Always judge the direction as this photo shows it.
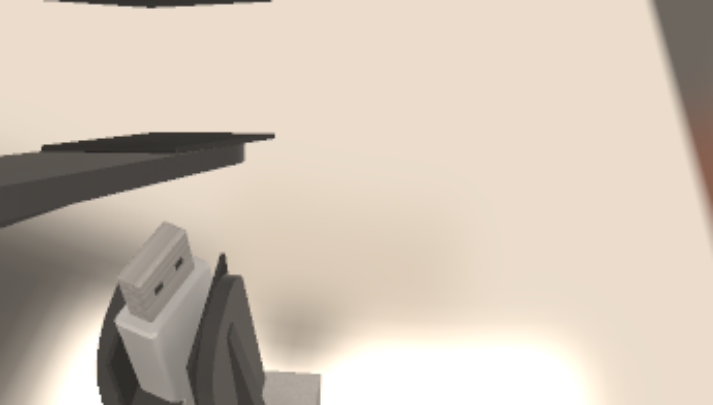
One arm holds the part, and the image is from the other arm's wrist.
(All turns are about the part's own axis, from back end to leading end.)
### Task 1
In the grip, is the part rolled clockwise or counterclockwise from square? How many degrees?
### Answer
20° clockwise
